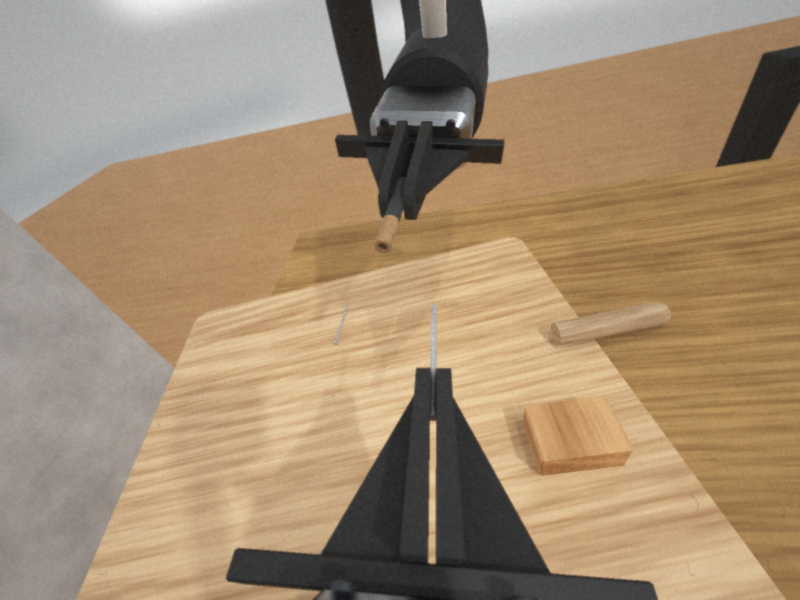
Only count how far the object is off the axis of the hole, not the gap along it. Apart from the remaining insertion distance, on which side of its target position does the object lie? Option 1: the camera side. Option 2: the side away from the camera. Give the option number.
2
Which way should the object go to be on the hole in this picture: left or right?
left
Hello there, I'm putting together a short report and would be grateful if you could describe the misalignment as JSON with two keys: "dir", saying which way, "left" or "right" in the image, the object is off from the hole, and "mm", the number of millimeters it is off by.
{"dir": "right", "mm": 24}
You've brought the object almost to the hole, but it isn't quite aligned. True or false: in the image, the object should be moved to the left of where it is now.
True
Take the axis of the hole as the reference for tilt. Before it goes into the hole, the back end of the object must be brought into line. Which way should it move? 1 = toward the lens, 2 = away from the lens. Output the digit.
2
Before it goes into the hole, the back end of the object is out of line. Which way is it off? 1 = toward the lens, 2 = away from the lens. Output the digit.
1
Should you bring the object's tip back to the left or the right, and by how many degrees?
The right, 7°
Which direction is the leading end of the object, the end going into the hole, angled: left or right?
left
